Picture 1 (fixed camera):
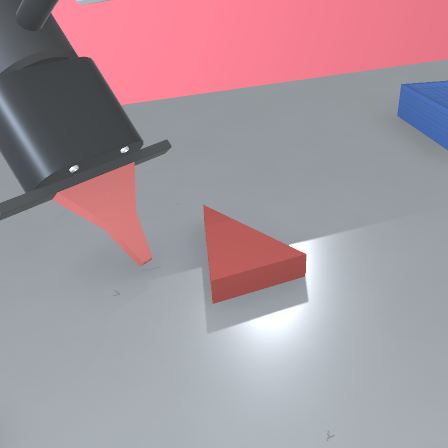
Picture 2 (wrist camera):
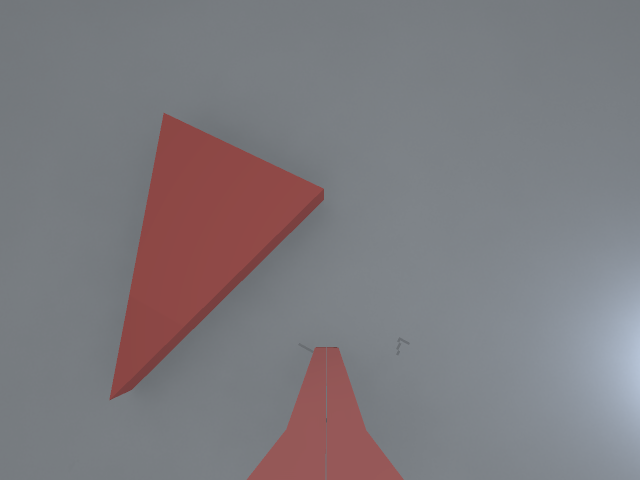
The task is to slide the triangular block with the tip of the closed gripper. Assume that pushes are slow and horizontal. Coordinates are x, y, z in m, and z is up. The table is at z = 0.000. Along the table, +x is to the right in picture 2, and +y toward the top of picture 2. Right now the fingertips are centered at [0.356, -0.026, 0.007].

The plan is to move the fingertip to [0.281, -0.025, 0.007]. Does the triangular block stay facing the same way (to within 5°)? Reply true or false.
false

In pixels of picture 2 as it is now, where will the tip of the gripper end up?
[81, 349]

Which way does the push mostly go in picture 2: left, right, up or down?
left

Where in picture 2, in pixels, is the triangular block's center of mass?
[206, 233]

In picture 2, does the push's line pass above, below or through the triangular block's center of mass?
Below it
